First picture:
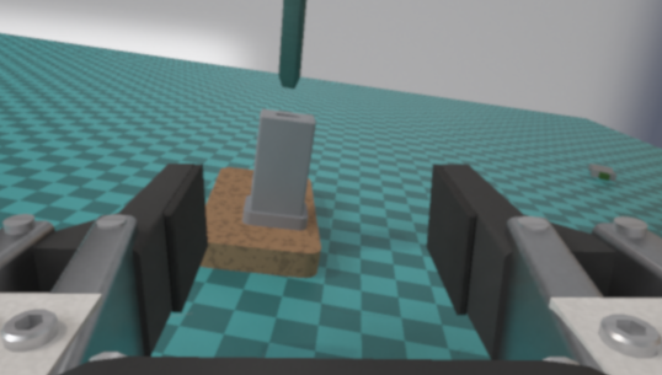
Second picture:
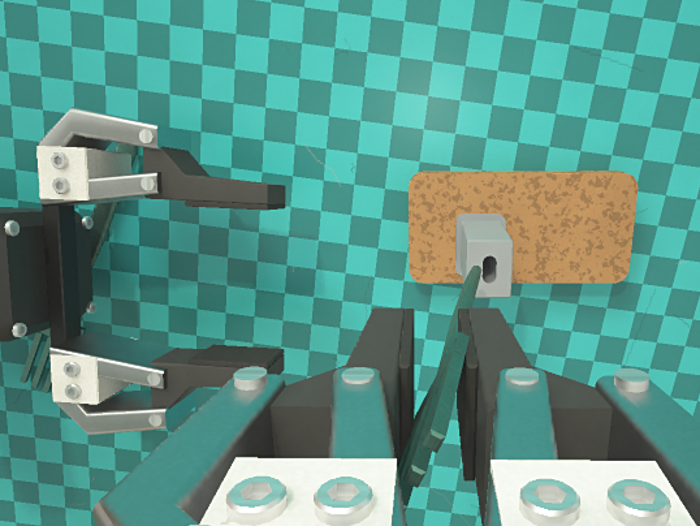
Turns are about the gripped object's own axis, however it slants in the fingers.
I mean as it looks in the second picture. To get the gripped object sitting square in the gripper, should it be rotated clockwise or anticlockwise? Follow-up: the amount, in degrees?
anticlockwise, 25 degrees
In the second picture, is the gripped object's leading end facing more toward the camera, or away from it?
away
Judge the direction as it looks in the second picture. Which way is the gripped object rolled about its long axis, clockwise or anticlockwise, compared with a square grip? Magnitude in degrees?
clockwise, 25 degrees
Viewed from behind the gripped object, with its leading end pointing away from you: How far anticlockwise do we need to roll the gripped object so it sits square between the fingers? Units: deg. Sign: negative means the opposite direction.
25
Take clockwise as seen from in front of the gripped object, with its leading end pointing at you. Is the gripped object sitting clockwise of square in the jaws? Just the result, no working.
no
